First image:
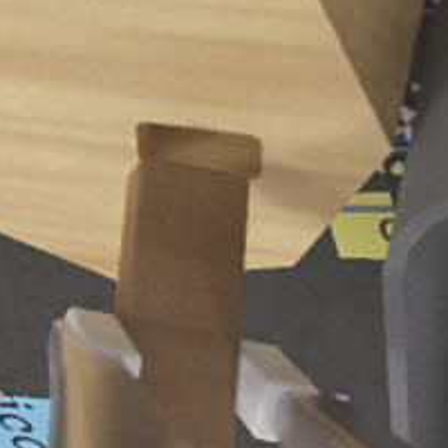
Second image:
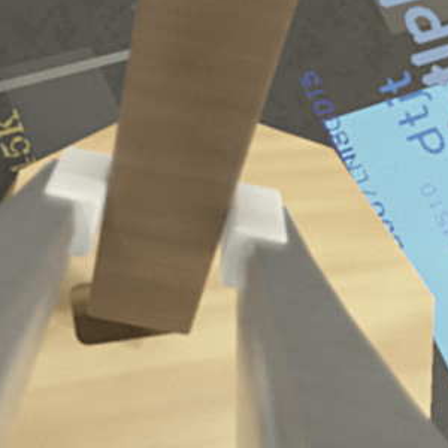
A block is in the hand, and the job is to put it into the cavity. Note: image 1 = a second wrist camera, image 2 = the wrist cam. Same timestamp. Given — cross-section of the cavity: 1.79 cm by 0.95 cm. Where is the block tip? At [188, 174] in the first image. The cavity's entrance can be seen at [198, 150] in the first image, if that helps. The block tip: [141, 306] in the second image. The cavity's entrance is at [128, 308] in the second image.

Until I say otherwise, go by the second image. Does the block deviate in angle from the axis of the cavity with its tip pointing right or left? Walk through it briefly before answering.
Tip at [141, 306]
50 mm back along its center line: [192, 94]
If it were straight, that would be at [281, 183]
The difference has a component of 82.8 px left
At about 8.26 px/mm, that's 82.8 / 8.26 = 10.0 mm
Its rear end leans asin(10.0 / 50) = 12° that way, so its tip points right
Final answer: right

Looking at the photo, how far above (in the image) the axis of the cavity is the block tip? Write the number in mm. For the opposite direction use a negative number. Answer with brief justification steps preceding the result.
Tip at [141, 306], cavity at [128, 308]
Gap along the axis ≈ 5.6 mm
Pushed straight in, it lands at [130, 316]
Its miss has a component of 7.6 px toward the bottom of the picture
Scale that way ≈ 6.51 px/mm
Offset = 7.6 / 6.51 = 1.2 mm
Final answer: -1.2

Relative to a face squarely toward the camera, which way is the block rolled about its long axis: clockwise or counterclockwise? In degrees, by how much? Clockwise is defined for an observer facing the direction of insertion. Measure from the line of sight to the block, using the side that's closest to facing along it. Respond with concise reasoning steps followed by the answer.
Across its tip, its midline runs from [95, 296] to [188, 315]
Square to the camera, that would run from [95, 295] to [187, 317]
So it's rolled about 2° counterclockwise
Final answer: 2 degrees counterclockwise

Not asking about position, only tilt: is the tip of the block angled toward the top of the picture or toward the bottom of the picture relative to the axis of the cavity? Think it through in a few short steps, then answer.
Tip at [141, 306]
50 mm back along its center line: [192, 94]
If it were straight, that would be at [281, 183]
The difference has a component of 81.7 px toward the top of the picture
At about 8.01 px/mm, that's 81.7 / 8.01 = 10.2 mm
Its rear end leans asin(10.2 / 50) = 12° that way, so its tip points toward the bottom of the picture
Final answer: down

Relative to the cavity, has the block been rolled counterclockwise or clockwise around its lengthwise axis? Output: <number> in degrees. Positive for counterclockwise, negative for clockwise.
-24

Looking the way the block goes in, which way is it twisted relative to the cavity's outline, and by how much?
Clockwise, 24°

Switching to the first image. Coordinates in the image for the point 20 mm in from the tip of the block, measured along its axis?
[177, 308]

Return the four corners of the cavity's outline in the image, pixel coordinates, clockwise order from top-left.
[134, 120], [262, 136], [262, 181], [138, 164]

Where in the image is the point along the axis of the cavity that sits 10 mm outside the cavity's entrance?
[181, 204]

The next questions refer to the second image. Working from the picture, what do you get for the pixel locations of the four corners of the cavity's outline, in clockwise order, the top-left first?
[67, 284], [176, 272], [188, 331], [77, 347]

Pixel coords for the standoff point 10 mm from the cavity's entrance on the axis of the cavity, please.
[149, 289]

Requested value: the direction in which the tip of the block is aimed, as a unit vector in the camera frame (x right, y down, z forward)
[-0.17, 0.68, 0.71]

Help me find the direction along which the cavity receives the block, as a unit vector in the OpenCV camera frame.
[-0.38, 0.49, 0.79]

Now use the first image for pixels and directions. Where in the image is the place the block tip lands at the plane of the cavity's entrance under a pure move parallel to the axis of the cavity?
[197, 144]
